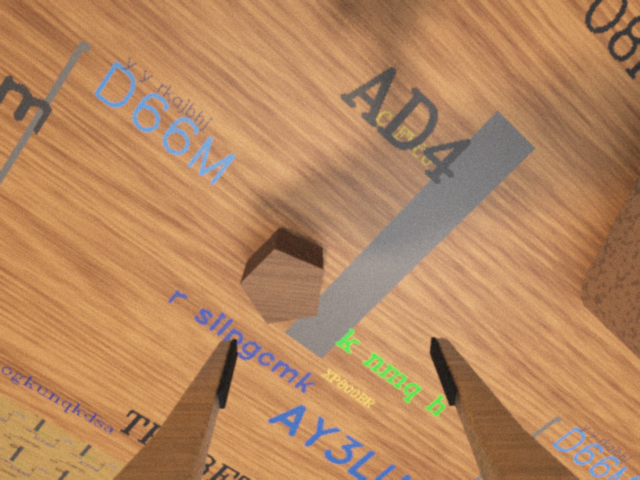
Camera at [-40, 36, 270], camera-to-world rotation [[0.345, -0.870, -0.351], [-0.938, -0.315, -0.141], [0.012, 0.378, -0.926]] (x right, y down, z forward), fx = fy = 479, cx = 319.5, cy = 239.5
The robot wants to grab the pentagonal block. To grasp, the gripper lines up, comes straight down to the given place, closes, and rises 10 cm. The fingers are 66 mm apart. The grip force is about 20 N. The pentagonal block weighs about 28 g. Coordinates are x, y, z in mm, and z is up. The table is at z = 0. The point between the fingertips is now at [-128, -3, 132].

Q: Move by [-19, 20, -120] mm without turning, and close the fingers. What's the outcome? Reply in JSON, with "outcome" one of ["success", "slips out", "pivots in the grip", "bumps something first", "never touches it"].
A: {"outcome": "slips out"}
